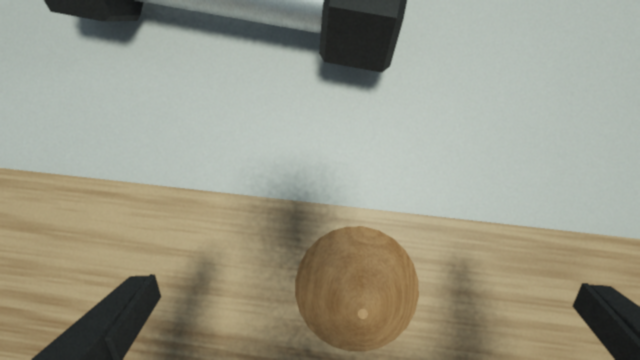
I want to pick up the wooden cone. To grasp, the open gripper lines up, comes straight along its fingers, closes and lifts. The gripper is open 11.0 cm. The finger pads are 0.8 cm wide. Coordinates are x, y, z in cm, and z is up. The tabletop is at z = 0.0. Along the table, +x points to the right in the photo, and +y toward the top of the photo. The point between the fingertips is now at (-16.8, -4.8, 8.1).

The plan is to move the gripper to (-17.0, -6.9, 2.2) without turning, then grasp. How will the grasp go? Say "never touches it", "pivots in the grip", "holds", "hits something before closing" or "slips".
slips

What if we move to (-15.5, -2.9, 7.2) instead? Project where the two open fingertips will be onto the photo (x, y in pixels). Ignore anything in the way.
(218, 215) and (596, 220)

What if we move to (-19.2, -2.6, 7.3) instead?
(95, 204) and (466, 208)

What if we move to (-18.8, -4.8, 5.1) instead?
(146, 264) and (455, 270)

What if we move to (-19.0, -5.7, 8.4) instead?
(68, 321) and (494, 333)

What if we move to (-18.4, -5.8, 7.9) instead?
(103, 320) and (509, 331)

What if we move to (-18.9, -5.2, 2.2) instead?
(178, 264) and (429, 269)
